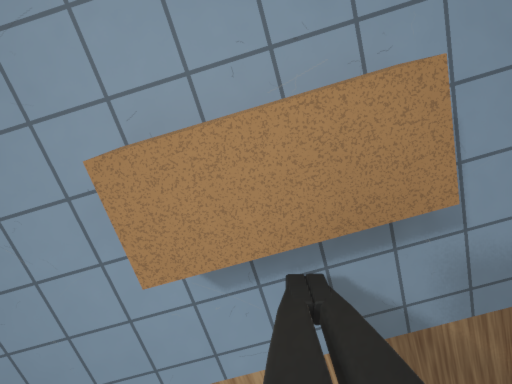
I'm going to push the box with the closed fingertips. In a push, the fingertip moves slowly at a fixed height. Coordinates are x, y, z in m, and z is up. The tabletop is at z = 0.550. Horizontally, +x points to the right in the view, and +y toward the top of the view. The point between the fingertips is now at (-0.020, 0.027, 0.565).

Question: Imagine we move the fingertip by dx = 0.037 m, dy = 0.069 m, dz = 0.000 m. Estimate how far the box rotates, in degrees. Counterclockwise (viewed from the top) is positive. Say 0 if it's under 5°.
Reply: 31

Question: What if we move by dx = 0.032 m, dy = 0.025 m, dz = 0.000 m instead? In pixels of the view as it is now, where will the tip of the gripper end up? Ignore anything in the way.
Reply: (396, 220)

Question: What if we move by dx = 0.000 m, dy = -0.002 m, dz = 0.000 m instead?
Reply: (303, 289)
